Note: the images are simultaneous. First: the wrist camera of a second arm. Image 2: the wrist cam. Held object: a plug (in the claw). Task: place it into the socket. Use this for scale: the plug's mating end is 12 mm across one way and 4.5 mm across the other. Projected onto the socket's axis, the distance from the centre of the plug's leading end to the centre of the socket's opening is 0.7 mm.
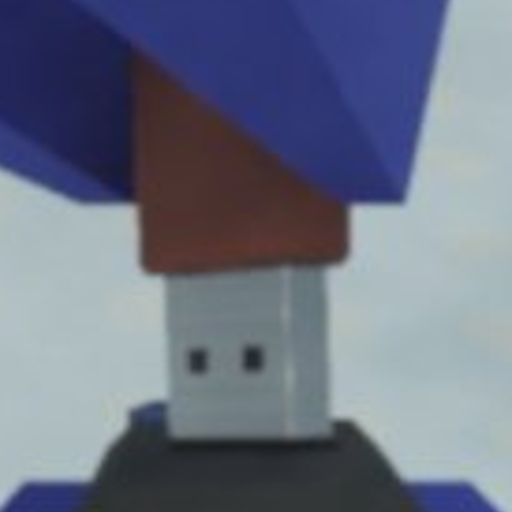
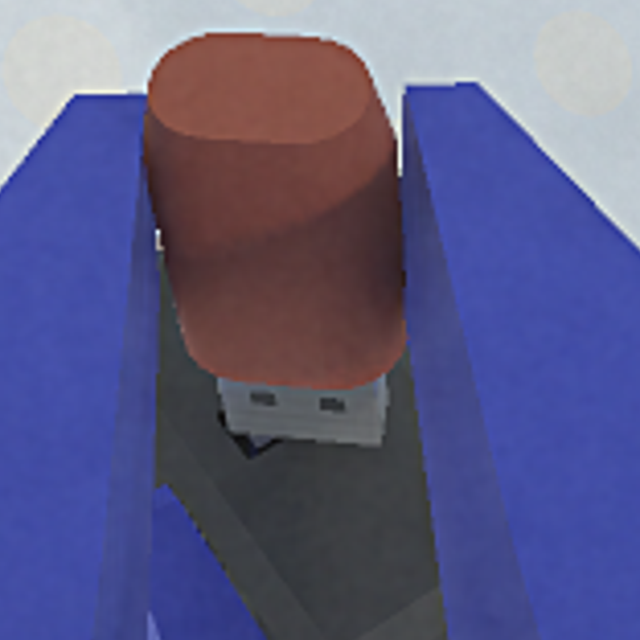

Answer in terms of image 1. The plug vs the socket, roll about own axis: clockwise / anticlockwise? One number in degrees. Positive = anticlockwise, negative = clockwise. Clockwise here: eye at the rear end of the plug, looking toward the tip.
-43
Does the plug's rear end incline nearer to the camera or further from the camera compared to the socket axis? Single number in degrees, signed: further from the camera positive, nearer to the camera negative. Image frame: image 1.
5
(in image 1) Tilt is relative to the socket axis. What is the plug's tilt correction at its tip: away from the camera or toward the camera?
The tip needs 5° away from the camera.
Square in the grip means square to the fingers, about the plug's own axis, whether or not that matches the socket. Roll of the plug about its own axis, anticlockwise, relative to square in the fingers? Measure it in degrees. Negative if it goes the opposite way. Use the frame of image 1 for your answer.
-11
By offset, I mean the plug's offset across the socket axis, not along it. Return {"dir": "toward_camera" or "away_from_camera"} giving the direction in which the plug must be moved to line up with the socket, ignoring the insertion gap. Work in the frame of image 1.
{"dir": "away_from_camera"}
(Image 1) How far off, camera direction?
2.1 mm too close to the camera.
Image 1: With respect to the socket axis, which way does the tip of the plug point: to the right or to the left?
Right
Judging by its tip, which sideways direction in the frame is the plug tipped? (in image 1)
Right
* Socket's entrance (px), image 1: [253, 445]
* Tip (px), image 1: [249, 439]
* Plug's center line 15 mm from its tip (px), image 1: [241, 227]
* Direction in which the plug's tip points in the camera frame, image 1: [0.04, 0.99, 0.12]
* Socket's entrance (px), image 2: [297, 398]
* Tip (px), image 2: [308, 415]
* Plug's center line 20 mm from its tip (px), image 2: [285, 265]
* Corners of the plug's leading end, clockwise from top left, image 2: [238, 384], [388, 398], [381, 447], [228, 433]
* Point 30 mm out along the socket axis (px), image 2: [296, 176]
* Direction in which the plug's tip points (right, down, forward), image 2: [0.10, 0.61, 0.78]
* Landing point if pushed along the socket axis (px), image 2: [308, 419]
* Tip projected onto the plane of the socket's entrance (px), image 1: [249, 449]
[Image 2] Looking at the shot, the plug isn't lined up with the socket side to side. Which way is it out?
Right
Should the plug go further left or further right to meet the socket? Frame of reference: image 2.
left
